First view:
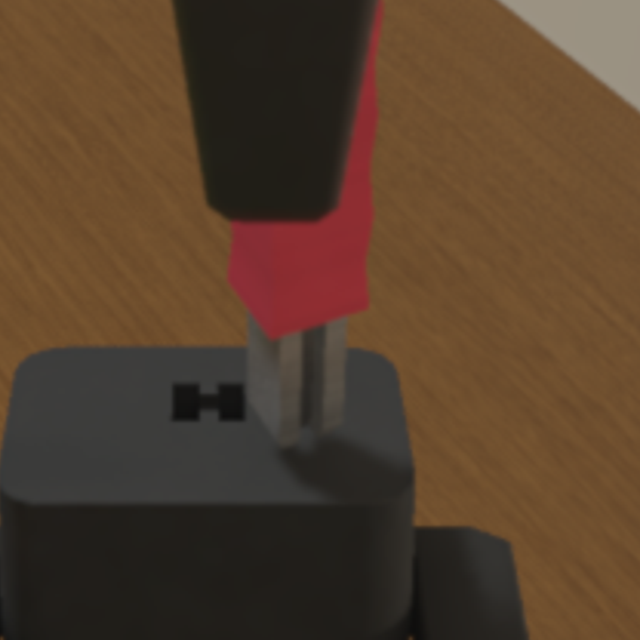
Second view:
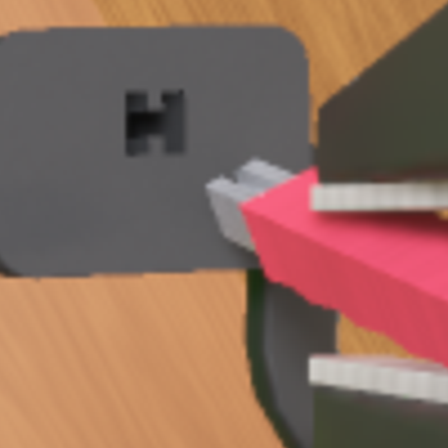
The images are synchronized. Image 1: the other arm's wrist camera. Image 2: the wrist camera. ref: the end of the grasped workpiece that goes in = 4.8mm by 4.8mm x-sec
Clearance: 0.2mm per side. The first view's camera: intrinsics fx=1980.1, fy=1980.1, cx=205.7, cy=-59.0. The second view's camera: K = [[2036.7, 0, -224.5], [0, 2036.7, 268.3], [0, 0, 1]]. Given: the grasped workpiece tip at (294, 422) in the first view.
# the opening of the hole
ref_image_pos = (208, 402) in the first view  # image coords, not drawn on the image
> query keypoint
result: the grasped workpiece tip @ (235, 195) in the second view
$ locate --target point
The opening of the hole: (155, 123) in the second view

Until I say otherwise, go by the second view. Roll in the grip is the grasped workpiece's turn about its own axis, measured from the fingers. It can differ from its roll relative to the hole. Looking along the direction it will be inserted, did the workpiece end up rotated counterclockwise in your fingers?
Yes

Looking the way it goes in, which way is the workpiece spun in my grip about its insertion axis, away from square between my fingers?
Counterclockwise

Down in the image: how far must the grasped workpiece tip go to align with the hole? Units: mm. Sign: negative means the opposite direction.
-6.5

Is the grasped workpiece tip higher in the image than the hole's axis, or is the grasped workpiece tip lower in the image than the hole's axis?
Lower

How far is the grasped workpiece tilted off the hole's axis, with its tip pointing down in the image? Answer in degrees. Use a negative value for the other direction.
-12

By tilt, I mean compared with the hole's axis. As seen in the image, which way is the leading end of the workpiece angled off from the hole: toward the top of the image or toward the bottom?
top

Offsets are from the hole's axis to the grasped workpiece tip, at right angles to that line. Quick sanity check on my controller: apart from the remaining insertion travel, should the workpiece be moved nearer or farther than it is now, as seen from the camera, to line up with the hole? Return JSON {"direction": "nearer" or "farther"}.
{"direction": "nearer"}

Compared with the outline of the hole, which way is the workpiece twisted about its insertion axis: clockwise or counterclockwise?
It's twisted counterclockwise.

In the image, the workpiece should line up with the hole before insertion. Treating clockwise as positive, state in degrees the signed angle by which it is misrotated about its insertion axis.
-25°
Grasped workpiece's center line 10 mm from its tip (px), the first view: (297, 306)
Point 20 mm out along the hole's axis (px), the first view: (208, 141)
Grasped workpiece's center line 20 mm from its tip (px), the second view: (348, 246)
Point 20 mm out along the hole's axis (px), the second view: (260, 108)
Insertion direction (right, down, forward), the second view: [-0.20, -0.02, 0.98]
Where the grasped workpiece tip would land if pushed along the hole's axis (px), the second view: (224, 196)
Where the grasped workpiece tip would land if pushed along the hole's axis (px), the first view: (294, 450)
